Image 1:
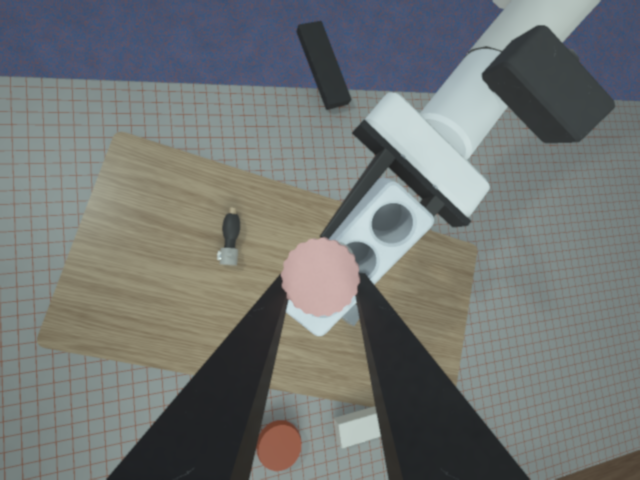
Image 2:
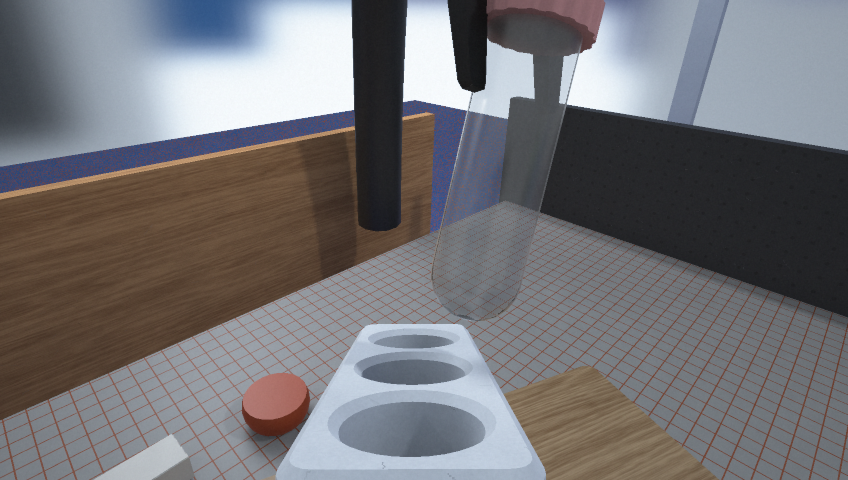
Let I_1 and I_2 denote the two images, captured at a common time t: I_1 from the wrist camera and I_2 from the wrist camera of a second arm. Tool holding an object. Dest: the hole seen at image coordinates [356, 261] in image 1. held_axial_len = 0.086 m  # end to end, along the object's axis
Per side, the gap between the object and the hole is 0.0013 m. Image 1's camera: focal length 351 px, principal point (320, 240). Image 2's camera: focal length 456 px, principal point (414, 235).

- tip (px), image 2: (465, 317)

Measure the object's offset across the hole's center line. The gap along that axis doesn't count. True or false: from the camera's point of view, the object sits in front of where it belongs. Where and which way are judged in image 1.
True

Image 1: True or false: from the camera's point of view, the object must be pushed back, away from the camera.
True

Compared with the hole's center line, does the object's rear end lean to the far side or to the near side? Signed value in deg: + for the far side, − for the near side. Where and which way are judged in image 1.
-14

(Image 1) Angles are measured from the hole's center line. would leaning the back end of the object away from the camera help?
yes
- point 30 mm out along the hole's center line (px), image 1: (360, 277)
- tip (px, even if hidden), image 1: (335, 259)
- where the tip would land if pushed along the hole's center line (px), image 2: (465, 359)
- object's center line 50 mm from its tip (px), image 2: (508, 138)
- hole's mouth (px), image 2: (413, 365)
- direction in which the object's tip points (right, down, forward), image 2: [-0.22, 0.97, 0.10]
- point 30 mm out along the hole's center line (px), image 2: (412, 252)

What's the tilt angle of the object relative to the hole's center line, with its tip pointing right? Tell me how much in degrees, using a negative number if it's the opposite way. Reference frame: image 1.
3

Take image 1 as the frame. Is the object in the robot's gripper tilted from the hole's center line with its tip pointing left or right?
right
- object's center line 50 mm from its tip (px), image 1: (328, 267)
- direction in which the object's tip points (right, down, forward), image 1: [0.11, -0.03, 0.99]

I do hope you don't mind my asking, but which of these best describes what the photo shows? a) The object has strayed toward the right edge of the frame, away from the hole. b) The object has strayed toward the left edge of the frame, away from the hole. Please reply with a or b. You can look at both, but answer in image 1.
b
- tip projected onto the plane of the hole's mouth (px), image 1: (335, 254)
